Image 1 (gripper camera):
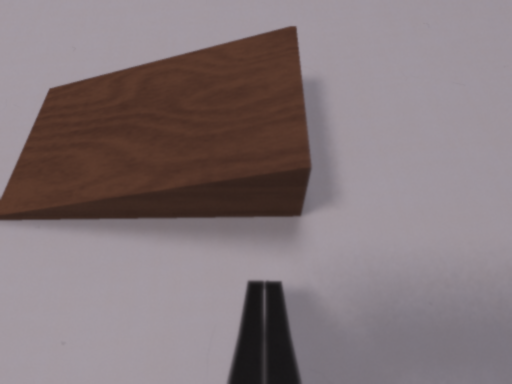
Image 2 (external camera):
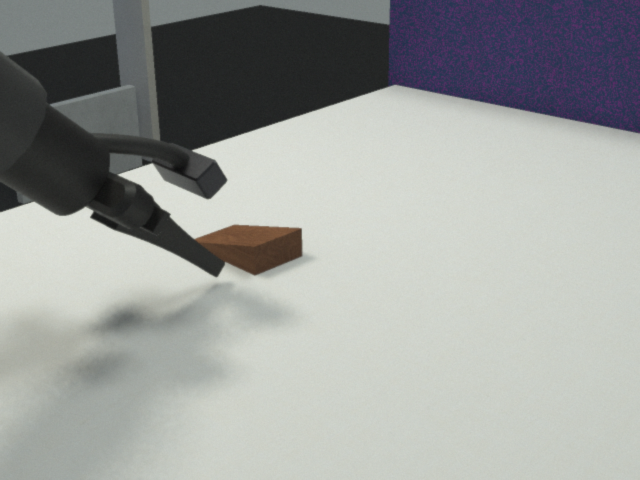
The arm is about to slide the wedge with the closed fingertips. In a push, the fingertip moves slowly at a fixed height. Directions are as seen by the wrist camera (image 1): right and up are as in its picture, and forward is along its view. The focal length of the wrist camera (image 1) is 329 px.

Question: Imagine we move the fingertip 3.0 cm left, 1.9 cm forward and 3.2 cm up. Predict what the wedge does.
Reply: It slides, and turns clockwise by about 15° (seen from above).
